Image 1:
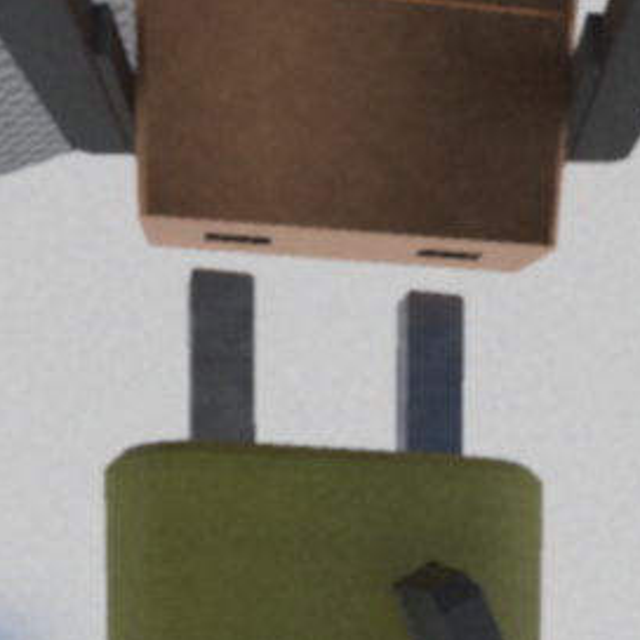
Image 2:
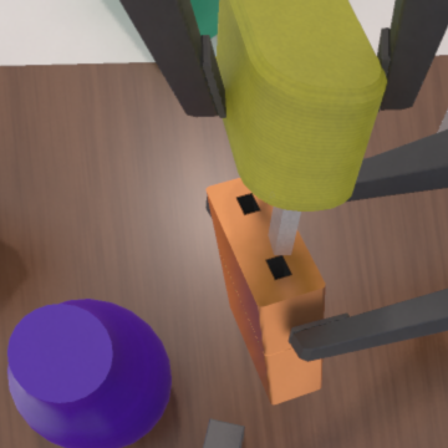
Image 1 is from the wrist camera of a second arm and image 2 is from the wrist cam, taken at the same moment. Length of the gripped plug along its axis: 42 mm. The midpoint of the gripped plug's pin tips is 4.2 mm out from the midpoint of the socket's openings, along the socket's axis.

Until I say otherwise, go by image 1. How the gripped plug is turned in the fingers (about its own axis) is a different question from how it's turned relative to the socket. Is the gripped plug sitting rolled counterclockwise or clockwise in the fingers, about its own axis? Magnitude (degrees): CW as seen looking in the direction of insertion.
counterclockwise, 13.7 degrees
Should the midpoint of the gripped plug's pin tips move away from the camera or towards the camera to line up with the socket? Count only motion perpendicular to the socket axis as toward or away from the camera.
away
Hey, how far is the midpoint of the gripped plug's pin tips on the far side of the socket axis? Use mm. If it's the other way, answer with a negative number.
-3
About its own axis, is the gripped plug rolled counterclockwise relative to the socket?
no
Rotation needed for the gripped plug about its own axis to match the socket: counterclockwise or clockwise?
counterclockwise
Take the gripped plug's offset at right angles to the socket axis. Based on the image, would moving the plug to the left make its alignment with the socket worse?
Yes
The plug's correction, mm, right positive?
2 mm
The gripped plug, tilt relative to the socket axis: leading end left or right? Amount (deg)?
left, 2.0 degrees
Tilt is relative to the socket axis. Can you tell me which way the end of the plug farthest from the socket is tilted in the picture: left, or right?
Right
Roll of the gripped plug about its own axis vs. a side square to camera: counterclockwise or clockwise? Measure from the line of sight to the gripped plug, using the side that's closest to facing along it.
clockwise
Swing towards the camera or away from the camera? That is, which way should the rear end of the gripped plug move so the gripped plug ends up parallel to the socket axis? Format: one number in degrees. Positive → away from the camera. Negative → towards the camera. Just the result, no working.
12.4
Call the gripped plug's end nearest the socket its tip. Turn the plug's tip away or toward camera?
toward
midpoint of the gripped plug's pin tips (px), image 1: (328, 286)
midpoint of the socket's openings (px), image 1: (344, 247)
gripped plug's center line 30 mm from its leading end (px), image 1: (328, 581)
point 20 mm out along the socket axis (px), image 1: (337, 448)
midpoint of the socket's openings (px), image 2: (262, 234)
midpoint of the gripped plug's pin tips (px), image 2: (268, 213)
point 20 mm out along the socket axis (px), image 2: (255, 162)
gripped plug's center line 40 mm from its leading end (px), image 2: (301, 25)
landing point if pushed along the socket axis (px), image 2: (269, 226)
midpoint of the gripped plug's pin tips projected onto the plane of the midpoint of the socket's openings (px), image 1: (329, 241)
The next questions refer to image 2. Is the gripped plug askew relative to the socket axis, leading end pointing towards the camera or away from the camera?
towards
